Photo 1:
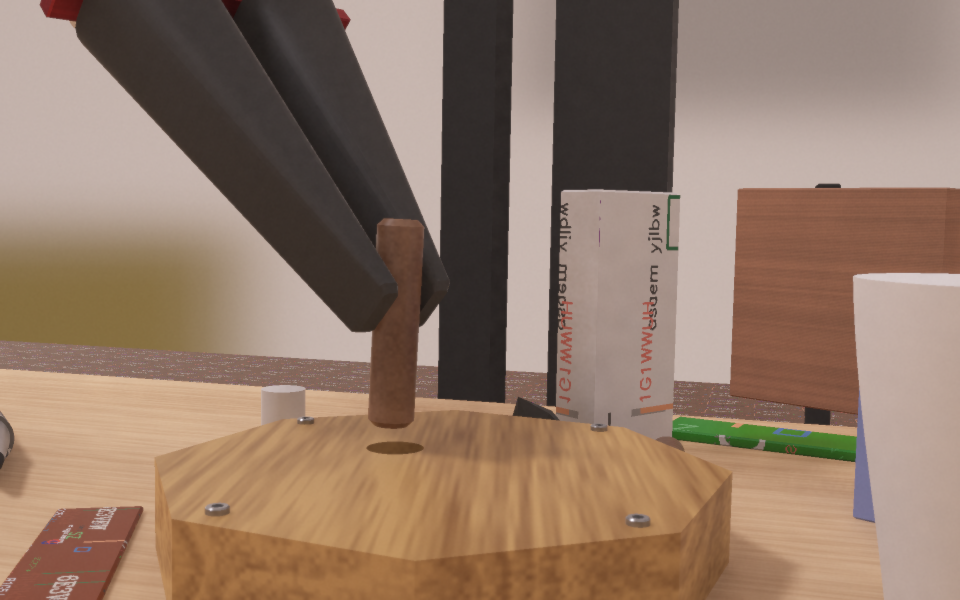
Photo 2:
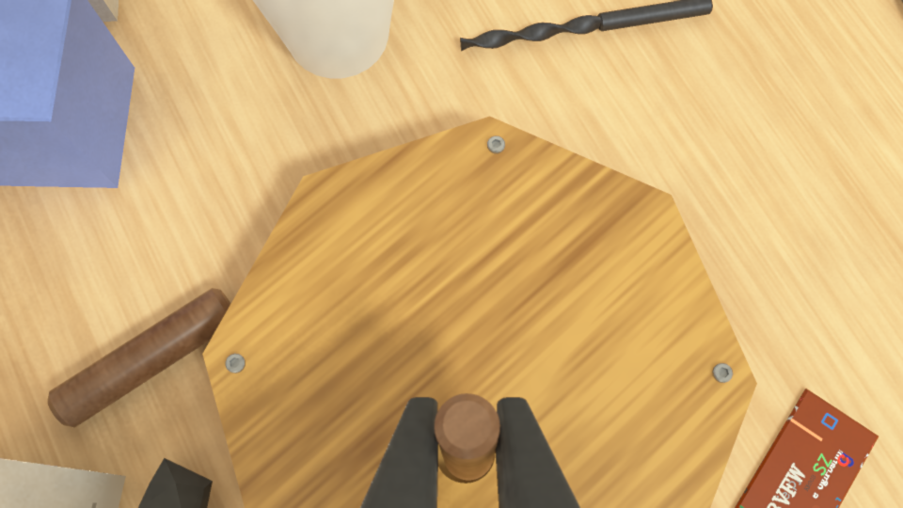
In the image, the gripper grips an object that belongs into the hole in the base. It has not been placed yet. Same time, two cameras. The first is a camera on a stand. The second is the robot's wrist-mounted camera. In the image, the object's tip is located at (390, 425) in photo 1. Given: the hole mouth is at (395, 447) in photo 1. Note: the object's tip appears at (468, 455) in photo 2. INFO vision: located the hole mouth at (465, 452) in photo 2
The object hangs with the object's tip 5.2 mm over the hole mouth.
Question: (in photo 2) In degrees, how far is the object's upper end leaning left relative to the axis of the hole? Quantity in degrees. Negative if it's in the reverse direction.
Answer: 1
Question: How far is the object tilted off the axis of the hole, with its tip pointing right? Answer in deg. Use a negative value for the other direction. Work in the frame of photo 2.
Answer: 1
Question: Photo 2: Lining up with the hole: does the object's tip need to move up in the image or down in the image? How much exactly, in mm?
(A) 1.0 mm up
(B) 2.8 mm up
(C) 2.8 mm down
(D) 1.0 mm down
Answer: A
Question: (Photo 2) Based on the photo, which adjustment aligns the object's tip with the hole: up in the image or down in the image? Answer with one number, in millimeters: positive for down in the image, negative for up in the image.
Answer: -1.0
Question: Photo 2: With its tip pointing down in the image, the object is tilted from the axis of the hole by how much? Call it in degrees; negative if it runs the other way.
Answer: 2
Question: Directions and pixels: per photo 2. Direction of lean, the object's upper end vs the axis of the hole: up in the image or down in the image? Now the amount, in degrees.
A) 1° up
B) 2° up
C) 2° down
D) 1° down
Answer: B
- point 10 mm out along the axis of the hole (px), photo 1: (395, 404)
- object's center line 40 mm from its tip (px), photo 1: (399, 251)
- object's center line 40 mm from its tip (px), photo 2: (467, 430)
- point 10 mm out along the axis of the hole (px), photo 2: (465, 448)
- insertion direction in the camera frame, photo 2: [0.00, 0.29, 0.96]
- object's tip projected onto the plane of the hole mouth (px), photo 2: (468, 456)
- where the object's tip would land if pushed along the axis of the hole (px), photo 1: (390, 447)
